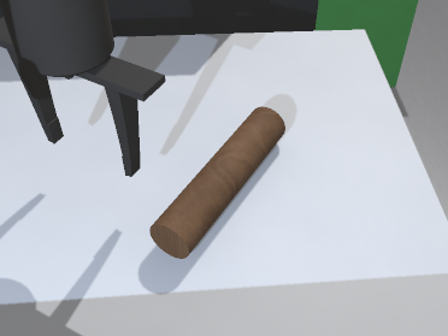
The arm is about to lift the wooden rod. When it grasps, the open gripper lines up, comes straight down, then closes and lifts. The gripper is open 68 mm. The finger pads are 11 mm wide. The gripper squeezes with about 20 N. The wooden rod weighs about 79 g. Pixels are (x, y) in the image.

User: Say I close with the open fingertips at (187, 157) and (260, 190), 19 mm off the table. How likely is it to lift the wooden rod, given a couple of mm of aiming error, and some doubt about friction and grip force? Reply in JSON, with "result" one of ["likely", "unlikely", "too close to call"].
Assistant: {"result": "likely"}
